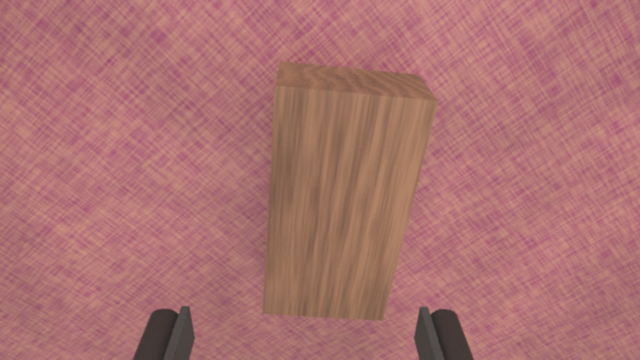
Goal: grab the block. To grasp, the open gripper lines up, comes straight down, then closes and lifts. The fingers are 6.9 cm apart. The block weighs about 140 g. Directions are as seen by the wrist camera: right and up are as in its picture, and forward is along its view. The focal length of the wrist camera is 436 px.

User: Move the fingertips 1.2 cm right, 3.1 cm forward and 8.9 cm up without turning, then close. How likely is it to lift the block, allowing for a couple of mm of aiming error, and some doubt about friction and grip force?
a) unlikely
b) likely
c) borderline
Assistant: a

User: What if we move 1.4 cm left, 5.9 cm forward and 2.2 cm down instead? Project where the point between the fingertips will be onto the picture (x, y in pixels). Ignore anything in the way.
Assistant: [278, 327]

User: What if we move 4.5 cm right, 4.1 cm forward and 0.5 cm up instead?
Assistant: [420, 276]

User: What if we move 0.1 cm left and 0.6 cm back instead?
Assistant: [300, 328]
